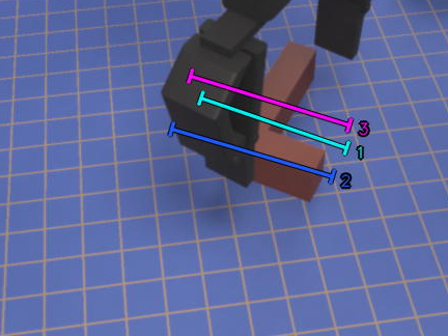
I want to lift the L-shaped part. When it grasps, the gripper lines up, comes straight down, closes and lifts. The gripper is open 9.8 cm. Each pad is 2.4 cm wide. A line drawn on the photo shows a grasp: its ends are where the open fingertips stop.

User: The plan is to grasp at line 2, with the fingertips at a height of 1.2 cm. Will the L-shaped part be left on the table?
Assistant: No
